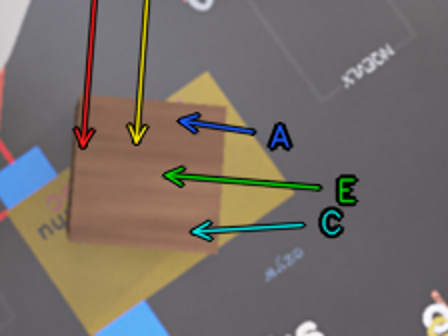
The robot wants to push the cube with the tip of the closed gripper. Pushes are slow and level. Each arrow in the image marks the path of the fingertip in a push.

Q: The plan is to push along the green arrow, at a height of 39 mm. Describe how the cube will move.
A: It slides along with almost no turn.
